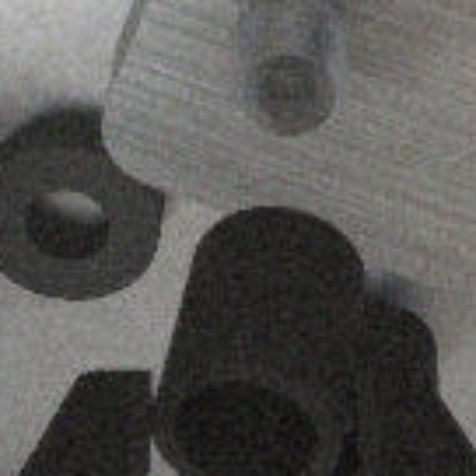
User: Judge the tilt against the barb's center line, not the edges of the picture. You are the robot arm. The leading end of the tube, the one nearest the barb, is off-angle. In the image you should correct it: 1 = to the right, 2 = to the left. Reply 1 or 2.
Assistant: 2
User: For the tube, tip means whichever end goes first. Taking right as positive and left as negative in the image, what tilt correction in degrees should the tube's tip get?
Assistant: -6°
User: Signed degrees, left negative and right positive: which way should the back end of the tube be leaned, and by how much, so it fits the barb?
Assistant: +6°
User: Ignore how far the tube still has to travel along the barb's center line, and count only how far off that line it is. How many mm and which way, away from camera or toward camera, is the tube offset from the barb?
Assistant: 9.3 mm away from the camera.
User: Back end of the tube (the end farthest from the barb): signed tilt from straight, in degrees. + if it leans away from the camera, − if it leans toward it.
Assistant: 3°
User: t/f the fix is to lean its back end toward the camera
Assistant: true
